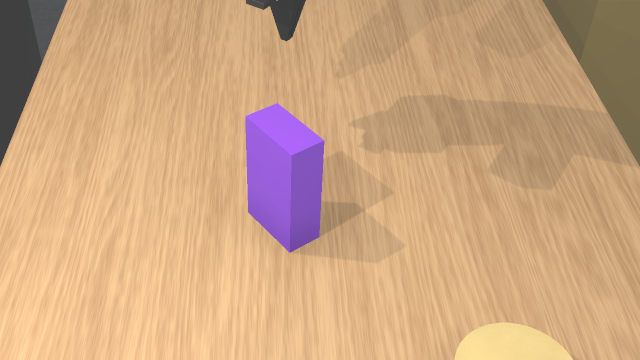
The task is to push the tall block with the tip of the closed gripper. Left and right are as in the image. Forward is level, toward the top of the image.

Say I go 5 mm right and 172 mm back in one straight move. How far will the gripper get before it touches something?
About 111 mm
